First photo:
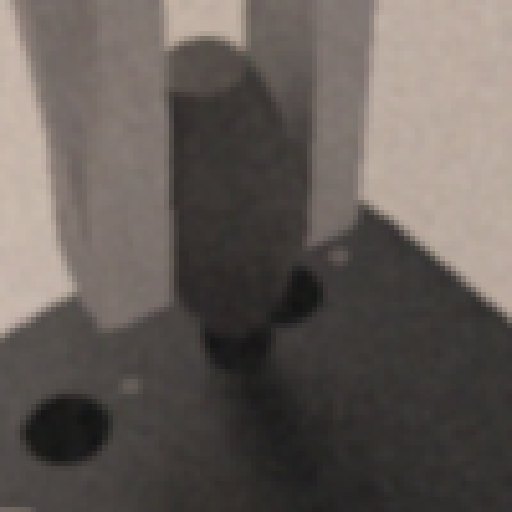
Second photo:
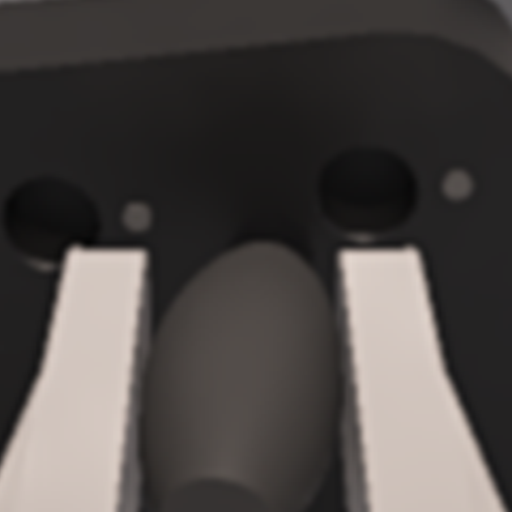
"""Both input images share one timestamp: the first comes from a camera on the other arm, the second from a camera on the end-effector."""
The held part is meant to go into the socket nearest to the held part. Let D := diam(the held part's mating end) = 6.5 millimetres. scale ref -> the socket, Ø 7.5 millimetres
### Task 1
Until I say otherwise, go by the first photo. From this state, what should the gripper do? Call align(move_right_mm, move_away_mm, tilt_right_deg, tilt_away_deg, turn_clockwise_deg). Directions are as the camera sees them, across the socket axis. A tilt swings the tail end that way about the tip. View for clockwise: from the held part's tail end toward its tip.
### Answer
align(4.2, 6.9, 3, 2, 0)
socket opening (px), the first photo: [283, 294]
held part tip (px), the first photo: [239, 343]
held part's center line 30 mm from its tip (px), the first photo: [207, 104]
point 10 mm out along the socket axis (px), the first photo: [281, 219]
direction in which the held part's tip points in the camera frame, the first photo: [0.03, 0.70, 0.72]
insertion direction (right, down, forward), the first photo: [-0.02, 0.72, 0.69]
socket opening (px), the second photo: [366, 194]
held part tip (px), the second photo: [271, 249]
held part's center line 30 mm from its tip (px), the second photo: [224, 483]
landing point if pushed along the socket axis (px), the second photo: [272, 240]
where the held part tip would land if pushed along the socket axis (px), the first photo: [240, 354]
